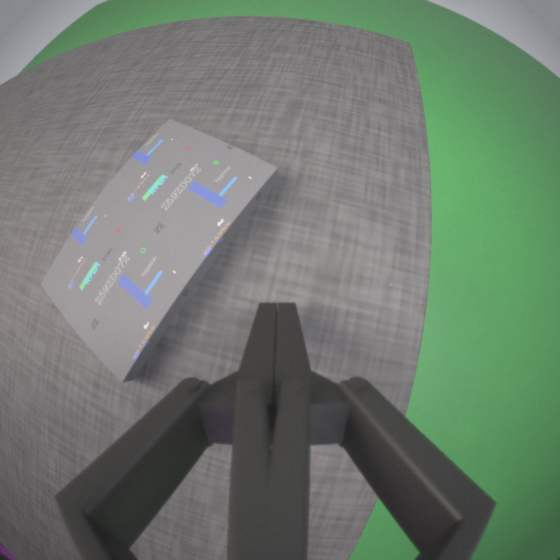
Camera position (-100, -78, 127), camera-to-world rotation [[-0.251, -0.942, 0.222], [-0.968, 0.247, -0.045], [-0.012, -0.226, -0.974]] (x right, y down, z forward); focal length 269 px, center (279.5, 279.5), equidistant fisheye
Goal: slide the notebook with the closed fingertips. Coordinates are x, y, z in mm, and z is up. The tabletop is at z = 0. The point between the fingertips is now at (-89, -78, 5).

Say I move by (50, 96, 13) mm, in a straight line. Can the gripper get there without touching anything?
No
